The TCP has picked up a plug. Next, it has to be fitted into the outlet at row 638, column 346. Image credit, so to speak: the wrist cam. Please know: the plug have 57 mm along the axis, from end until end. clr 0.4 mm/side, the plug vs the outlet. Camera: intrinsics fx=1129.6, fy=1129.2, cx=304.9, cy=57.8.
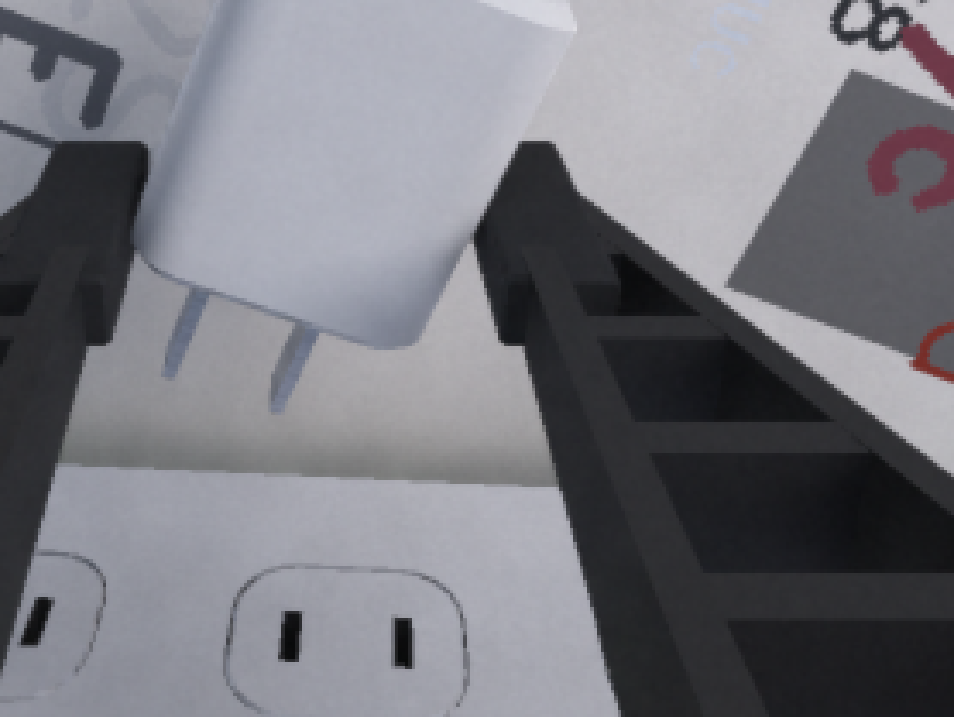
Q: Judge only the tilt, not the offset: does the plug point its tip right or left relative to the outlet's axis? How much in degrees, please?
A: Left, 21 degrees
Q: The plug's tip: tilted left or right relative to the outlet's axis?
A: Left
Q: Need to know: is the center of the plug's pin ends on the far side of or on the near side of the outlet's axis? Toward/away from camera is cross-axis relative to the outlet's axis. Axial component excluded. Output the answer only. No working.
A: Far side
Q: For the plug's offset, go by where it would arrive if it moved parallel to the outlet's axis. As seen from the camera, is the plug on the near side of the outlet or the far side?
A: far
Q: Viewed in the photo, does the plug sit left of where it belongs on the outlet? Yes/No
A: Yes
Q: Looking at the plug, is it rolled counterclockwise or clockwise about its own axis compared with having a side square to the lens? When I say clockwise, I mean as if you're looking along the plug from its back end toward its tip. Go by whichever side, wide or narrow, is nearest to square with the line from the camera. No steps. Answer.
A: Counterclockwise
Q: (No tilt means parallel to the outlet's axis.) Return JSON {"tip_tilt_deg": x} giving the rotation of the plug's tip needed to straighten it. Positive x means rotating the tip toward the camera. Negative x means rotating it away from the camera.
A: {"tip_tilt_deg": 2}
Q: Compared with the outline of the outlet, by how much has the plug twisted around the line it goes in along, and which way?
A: Anticlockwise, 4°.
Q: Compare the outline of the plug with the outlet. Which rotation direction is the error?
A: Counterclockwise
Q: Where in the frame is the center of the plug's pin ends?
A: (222, 380)
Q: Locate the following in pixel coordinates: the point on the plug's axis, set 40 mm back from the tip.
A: (356, 77)
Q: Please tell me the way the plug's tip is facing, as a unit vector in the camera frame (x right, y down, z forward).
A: [-0.36, 0.87, 0.33]
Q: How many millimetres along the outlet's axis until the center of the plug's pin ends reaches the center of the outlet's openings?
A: 27 mm
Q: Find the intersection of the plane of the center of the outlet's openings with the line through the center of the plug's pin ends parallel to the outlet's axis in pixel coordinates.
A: (227, 570)
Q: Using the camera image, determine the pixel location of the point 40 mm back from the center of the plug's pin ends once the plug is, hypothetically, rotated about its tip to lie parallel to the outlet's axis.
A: (214, 47)
